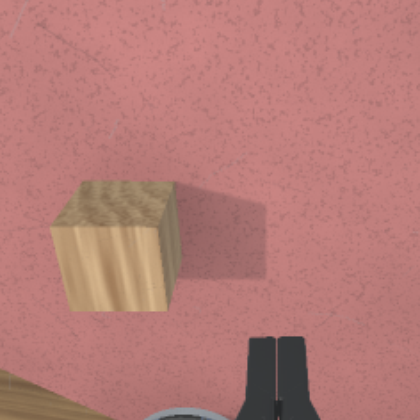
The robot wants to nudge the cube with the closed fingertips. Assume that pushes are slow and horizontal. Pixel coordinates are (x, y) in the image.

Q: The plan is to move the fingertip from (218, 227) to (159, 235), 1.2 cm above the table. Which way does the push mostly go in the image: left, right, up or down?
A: left

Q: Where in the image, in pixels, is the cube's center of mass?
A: (124, 244)

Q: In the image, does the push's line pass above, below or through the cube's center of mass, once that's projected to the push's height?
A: Through it

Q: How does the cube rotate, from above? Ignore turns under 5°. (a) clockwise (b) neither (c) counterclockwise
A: b
